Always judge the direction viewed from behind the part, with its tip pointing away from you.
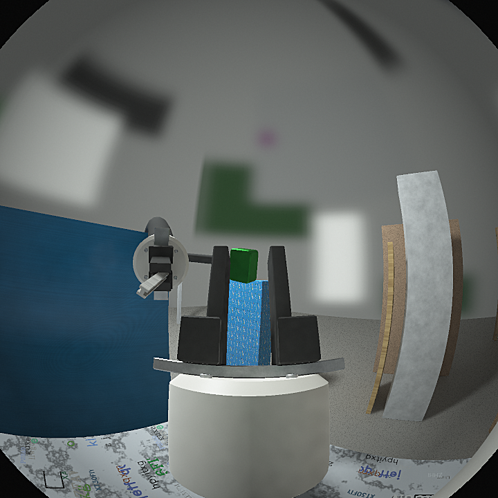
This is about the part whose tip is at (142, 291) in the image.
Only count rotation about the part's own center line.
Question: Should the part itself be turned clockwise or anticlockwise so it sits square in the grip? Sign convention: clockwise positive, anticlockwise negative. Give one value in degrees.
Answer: 28
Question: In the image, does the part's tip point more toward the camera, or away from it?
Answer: Toward
